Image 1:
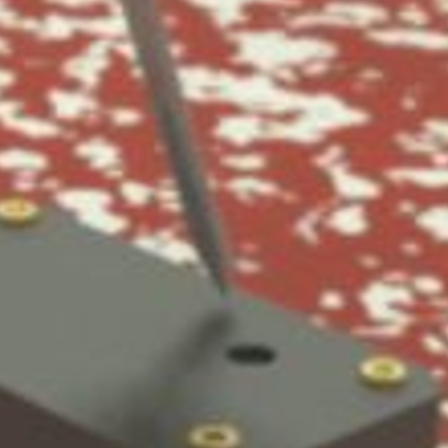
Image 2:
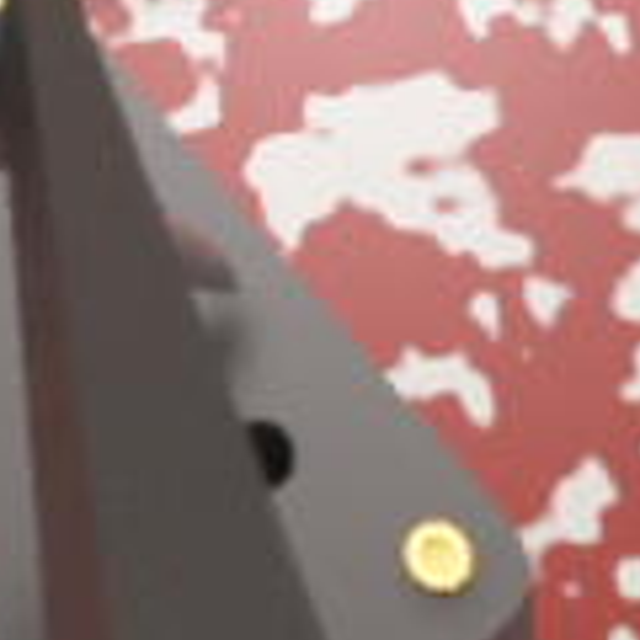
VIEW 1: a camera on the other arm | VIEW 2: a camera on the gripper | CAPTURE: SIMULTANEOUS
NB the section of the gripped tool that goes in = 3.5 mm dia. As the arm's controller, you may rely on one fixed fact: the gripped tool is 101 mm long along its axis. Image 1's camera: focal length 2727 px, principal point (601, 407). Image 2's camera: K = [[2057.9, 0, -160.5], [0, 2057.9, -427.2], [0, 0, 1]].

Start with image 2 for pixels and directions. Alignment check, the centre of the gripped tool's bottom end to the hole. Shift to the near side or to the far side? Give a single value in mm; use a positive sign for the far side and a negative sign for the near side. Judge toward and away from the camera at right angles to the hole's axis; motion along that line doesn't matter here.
-11
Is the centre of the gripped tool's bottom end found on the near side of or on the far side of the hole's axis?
Far side
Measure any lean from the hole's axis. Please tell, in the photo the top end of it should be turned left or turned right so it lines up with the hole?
right
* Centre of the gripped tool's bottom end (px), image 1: (225, 295)
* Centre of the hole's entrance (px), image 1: (251, 354)
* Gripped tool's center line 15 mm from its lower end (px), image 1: (186, 163)
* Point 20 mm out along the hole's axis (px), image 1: (260, 161)
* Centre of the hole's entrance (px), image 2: (260, 455)
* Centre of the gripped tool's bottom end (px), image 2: (236, 289)
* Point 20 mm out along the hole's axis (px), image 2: (223, 365)
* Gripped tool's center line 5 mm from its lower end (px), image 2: (208, 268)
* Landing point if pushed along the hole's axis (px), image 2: (238, 294)
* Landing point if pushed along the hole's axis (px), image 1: (225, 306)
